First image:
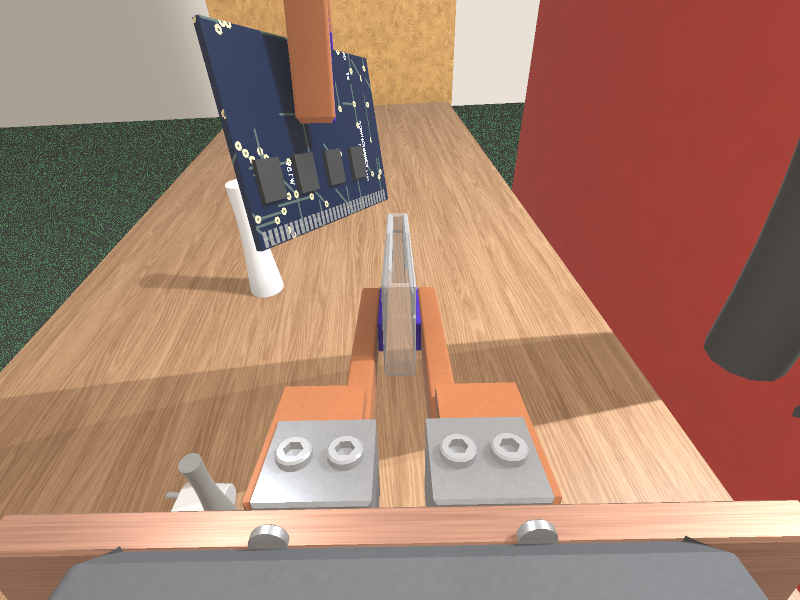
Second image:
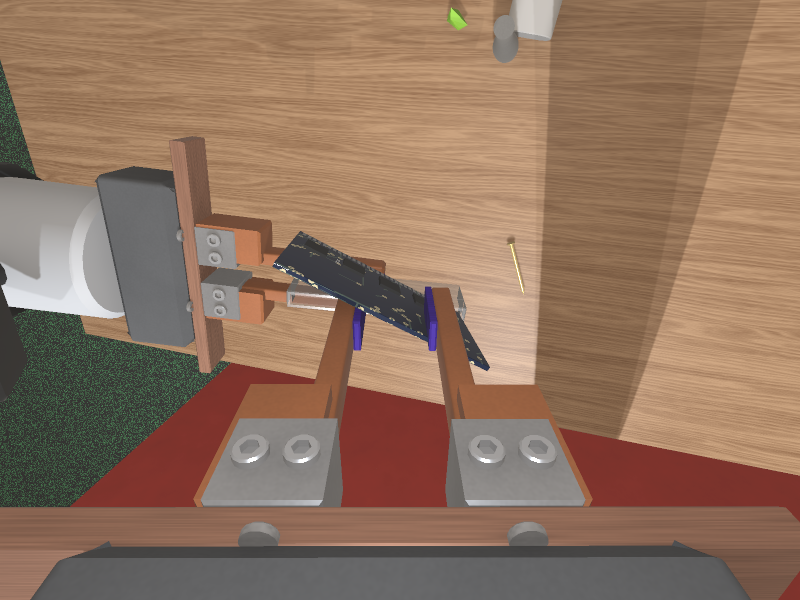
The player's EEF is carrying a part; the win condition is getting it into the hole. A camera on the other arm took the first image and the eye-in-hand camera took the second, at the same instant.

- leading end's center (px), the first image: (338, 219)
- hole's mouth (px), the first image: (397, 239)
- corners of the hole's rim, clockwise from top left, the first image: (393, 214), (401, 214), (406, 281), (391, 281)
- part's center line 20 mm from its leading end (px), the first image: (323, 148)
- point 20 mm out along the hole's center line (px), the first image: (396, 169)
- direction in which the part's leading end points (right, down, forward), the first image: [0.15, 0.93, 0.35]
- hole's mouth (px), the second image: (377, 307)
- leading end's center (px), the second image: (382, 275)
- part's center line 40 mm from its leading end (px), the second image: (387, 313)
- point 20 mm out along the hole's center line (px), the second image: (374, 332)
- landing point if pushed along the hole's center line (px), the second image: (382, 269)
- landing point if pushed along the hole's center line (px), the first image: (339, 239)
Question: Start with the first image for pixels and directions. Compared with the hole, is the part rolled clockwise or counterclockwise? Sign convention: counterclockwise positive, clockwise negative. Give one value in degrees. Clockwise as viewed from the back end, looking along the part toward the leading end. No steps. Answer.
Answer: -23.2
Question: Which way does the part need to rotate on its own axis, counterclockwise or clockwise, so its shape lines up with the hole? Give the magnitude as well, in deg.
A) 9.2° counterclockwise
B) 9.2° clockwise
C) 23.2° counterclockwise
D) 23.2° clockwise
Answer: C
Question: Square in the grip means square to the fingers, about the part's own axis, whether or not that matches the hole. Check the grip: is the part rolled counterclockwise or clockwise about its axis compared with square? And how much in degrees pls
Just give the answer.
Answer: clockwise, 28.8°
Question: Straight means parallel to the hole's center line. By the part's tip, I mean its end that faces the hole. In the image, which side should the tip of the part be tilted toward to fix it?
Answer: Left
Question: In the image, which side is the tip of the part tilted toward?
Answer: Right
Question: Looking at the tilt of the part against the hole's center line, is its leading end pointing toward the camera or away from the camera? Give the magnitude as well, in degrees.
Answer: toward, 3.8°
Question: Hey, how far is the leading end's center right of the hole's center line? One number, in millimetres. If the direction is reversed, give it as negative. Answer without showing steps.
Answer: -17.5
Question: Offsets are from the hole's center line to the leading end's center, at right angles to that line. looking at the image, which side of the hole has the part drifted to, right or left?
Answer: left
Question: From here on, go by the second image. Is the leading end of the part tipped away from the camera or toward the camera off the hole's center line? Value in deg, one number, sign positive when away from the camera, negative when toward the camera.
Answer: 7.6
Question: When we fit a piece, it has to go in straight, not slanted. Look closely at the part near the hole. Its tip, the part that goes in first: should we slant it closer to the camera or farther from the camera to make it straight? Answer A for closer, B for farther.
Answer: A
